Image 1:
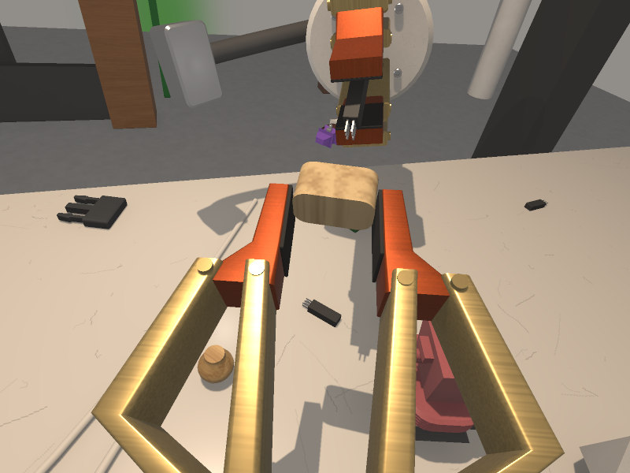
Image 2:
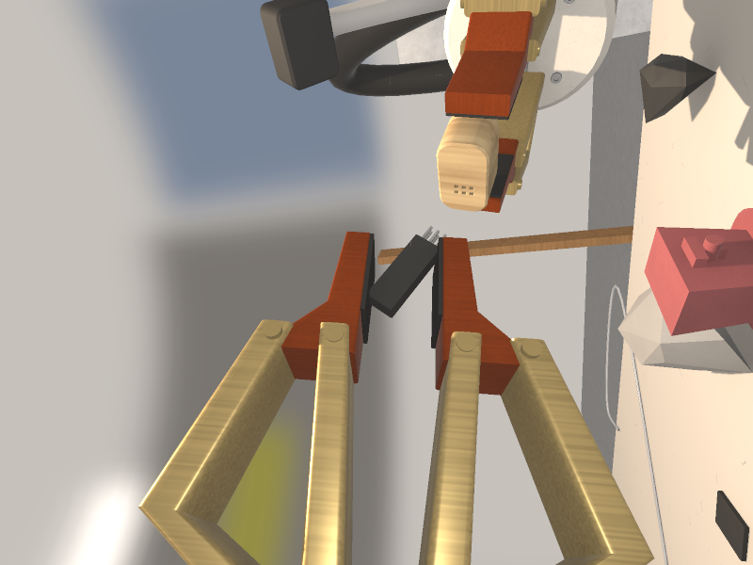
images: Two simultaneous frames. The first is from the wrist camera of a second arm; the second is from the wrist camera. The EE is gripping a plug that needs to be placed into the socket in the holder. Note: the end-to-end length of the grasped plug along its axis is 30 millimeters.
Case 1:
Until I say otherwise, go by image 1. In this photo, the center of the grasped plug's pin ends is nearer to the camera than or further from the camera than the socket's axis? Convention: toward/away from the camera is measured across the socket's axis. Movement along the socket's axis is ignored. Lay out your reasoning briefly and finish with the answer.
Image 1: tip at [349, 135], socket at [350, 181]
Image 2: tip at [438, 233], socket at [463, 190]
Let g be the gap along the axis, d the offset away from image 1's camera, and s the offset to the right in image 1
s ≈ -3.4 mm
In image 1 it looks 18.1 mm out along the axis: 0.74 g - 0.67 d - 0.01 s = 18.1
In image 2 it looks -3.0 mm across the axis (right is positive): 0.95 d + 0.31 s = -3.0
Solving: g = 22.6 mm, d = -2.0 mm
Answer: nearer

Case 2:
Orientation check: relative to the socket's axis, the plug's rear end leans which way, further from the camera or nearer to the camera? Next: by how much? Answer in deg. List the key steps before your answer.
Tip at [349, 135]
20 mm back along its center line: [357, 93]
If it were straight, that would be at [355, 104]
The difference has a component of 12.6 px nearer to the camera
At about 2.03 px/mm, that's 12.6 / 2.03 = 6.2 mm
Its rear end leans asin(6.2 / 20) = 18° that way, so its tip points further from the camera
Answer: 18 deg nearer

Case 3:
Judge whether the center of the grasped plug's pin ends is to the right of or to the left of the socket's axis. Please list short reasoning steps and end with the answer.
Tip at [349, 135], socket at [350, 181]
Gap along the axis ≈ 22.4 mm
Pushed straight in, it lands at [341, 176]
Its miss has a component of 9.1 px to the left
Scale that way ≈ 2.67 px/mm
Offset = 9.1 / 2.67 = 3.4 mm
Answer: left

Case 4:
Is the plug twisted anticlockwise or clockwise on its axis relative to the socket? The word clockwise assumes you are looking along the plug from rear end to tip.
clockwise
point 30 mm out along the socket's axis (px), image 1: [359, 128]
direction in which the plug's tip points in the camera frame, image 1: [-0.19, 0.95, -0.26]
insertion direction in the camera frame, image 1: [-0.18, 0.82, -0.54]
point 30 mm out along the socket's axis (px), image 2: [439, 260]
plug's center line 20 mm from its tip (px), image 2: [400, 280]
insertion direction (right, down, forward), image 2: [0.34, -0.81, 0.48]
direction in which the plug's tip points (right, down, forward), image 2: [0.60, -0.72, 0.34]
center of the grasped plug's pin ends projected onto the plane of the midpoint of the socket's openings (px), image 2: [456, 182]

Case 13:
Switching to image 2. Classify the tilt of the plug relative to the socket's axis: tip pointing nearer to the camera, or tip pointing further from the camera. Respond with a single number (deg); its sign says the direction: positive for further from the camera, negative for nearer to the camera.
-6

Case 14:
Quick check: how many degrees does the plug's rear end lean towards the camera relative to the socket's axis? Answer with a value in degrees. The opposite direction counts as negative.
-6

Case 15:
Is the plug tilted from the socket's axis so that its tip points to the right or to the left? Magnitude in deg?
17 deg right

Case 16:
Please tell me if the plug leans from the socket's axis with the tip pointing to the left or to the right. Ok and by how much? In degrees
17 deg right
